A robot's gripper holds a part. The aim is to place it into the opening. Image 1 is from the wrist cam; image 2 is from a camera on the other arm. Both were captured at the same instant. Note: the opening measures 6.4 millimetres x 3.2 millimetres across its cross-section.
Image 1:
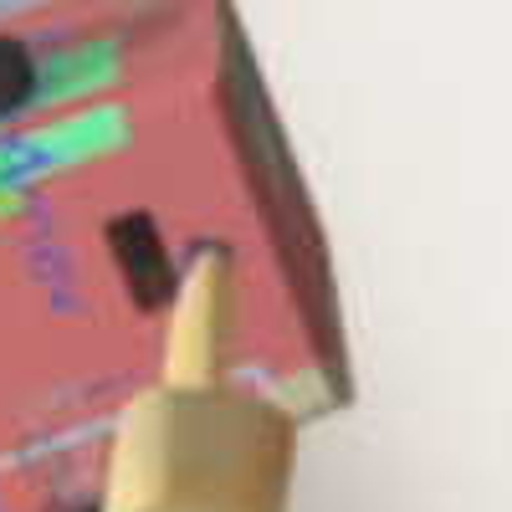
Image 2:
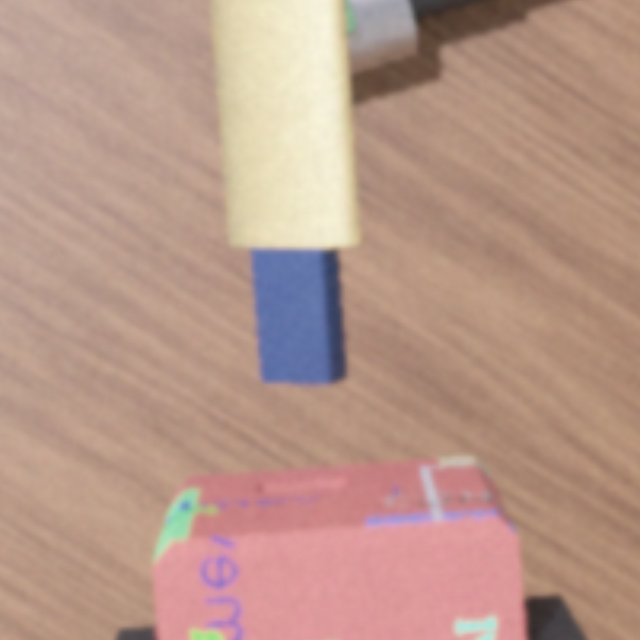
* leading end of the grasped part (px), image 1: (202, 285)
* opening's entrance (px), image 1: (143, 262)
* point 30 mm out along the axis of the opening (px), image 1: (144, 424)
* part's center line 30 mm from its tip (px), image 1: (193, 464)
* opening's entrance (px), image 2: (302, 485)
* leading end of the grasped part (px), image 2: (304, 381)
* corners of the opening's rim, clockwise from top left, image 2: (257, 485), (347, 478), (348, 486), (256, 493)
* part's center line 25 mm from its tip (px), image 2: (278, 24)
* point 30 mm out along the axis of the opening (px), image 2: (269, 52)
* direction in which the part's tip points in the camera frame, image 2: [0.05, 0.98, 0.19]
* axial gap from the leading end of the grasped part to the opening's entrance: 6.9 mm
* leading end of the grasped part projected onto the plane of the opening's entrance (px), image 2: (311, 476)
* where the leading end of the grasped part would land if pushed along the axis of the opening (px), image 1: (200, 251)
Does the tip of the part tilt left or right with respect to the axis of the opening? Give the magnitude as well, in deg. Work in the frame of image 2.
0°
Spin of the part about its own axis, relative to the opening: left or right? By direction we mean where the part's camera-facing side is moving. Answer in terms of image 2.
left
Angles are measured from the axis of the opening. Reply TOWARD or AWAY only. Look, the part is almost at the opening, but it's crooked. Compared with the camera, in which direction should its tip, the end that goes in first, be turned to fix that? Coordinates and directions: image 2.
TOWARD
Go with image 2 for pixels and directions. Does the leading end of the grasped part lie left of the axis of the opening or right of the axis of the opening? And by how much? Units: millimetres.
right, 0.7 mm
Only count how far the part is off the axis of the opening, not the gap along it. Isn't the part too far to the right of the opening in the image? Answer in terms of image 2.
Yes
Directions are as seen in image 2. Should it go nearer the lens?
Yes
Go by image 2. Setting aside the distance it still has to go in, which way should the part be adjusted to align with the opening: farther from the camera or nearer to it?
Nearer
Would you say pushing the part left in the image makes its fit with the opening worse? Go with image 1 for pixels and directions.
No
